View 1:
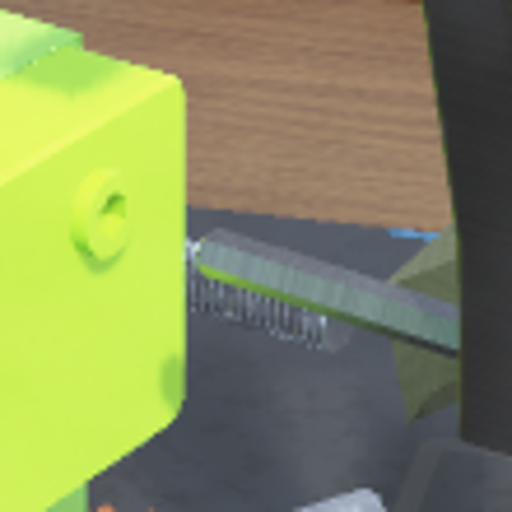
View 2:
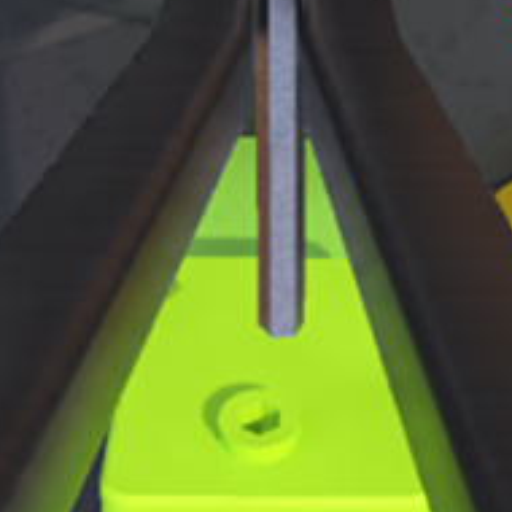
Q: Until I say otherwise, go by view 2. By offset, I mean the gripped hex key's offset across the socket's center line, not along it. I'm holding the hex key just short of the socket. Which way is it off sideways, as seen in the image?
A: Right.
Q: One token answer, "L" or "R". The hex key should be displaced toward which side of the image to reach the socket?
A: L
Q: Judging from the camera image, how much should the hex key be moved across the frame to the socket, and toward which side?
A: 3 mm toward the left
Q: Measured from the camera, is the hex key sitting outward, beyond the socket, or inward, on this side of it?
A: Inward
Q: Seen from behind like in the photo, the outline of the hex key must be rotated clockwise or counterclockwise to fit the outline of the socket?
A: counterclockwise
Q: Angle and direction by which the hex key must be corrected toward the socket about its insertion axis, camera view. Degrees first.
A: 23.3° counterclockwise
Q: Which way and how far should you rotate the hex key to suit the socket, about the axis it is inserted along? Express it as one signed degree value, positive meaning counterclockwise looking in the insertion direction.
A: +23.3°
